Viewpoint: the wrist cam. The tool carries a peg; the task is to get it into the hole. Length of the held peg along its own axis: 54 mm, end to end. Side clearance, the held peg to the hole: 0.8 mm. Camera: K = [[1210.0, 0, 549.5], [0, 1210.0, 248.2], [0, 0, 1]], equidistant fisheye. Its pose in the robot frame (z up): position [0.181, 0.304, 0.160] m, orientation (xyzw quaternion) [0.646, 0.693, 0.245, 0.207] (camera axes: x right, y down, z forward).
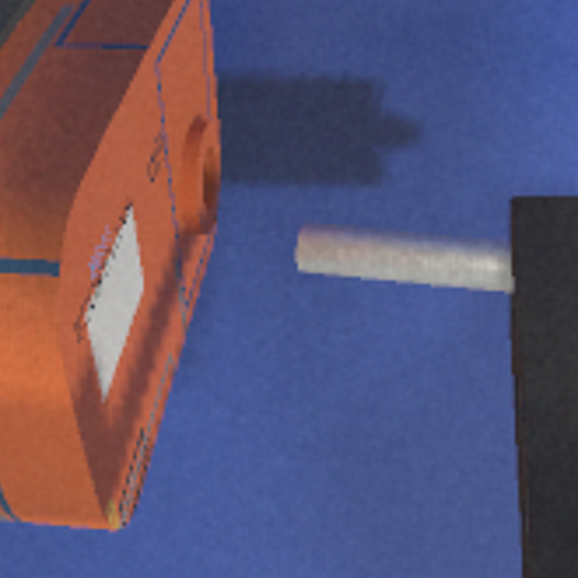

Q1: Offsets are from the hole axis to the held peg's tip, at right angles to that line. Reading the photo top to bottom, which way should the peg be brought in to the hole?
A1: Toward the top
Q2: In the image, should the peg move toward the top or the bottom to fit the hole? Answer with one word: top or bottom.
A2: top
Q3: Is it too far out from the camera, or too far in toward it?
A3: Too far out from the camera, 9 mm.
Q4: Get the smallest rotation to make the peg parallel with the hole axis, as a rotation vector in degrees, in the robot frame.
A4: [-8, 0, -3]
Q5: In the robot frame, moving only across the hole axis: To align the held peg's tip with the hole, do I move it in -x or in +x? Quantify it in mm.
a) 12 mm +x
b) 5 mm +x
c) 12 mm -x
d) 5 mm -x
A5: c
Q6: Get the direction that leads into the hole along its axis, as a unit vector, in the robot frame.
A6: [0.00, -1.00, 0.00]
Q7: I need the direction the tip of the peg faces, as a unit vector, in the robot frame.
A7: [0.05, -0.99, -0.14]
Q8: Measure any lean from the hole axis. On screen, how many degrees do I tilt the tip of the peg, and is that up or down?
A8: 3°, down
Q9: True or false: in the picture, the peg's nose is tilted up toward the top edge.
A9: True
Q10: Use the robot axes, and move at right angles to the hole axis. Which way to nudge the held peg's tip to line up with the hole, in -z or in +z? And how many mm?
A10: +z, 2 mm
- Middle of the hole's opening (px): (209, 178)
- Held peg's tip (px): (303, 246)
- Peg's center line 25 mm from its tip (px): (483, 264)
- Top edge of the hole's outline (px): (211, 146)
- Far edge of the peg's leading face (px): (310, 246)
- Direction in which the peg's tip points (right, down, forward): [-0.99, -0.09, 0.07]
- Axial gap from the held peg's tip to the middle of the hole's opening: 12 mm
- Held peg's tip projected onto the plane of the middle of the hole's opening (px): (220, 243)
